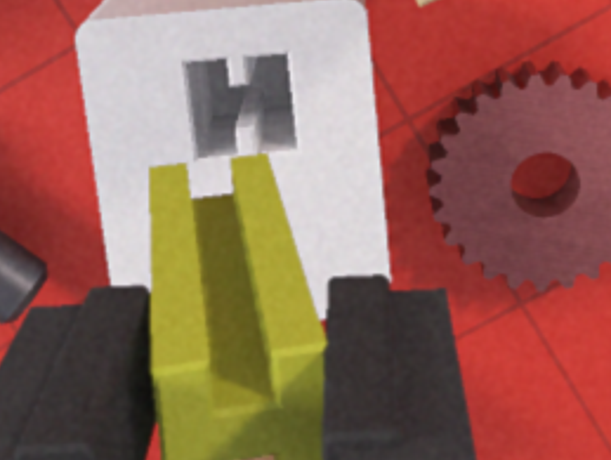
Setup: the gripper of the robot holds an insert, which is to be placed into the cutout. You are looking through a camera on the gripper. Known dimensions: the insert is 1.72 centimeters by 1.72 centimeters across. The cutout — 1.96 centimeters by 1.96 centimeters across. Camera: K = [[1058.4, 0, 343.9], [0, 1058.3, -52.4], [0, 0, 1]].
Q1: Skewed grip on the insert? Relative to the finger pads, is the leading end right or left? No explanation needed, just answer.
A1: Left

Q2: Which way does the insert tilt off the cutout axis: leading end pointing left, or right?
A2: Left

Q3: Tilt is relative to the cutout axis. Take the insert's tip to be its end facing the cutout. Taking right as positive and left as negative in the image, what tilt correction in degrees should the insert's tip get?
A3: 10°

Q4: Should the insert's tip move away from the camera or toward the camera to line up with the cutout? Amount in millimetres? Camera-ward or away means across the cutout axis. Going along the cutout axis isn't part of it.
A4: Away, 1.6 mm

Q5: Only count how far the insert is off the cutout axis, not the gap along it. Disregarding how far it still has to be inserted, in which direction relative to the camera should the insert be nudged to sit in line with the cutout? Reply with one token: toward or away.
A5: away

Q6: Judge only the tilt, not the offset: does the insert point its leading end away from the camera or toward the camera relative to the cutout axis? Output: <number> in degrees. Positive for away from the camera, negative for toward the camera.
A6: 3
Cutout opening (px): (242, 107)
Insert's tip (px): (212, 213)
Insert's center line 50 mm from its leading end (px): (245, 424)
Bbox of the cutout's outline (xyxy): [186, 56, 296, 158]
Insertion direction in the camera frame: [0.00, -0.20, 0.98]
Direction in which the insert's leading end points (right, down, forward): [-0.19, -0.19, 0.96]
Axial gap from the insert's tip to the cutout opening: 49.4 mm
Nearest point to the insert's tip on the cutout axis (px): (209, 222)
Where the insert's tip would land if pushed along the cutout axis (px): (244, 100)
